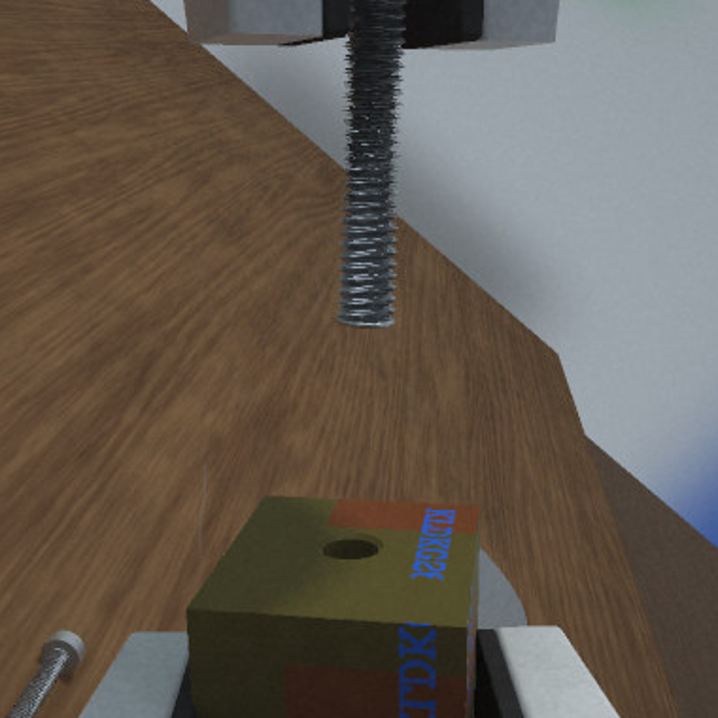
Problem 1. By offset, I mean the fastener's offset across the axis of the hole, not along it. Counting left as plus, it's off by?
-1.7 mm

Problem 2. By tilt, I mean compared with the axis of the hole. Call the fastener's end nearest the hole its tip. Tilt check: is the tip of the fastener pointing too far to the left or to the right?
left

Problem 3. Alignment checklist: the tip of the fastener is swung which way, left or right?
left

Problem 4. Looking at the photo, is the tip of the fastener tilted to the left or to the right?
To the left.

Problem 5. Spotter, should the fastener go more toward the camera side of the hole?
No

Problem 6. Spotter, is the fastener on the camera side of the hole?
Yes
